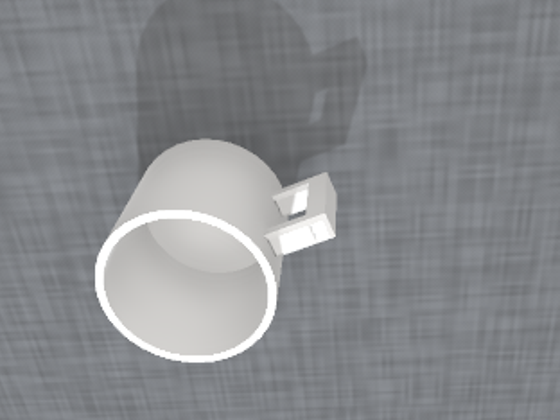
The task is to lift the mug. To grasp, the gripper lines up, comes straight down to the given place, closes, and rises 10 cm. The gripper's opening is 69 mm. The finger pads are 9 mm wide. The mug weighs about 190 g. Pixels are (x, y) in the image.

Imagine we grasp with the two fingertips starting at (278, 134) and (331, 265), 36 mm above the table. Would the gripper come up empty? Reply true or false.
false
